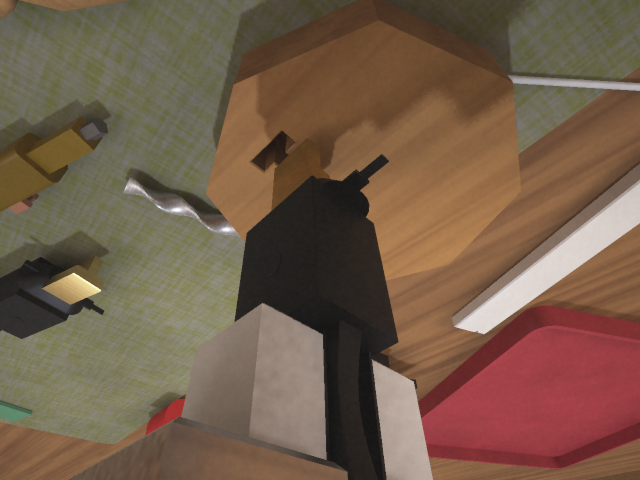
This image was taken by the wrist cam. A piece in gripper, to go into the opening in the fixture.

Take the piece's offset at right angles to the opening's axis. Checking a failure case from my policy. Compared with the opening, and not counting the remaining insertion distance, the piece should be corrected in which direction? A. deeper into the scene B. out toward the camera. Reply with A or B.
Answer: A
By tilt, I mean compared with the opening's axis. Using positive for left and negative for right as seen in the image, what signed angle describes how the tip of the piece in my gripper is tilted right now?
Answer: 2°
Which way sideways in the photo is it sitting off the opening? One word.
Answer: right
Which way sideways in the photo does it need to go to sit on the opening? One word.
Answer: left
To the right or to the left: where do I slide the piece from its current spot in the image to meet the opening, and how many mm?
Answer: To the left, 6.4 mm
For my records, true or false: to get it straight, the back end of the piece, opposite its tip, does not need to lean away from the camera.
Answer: False
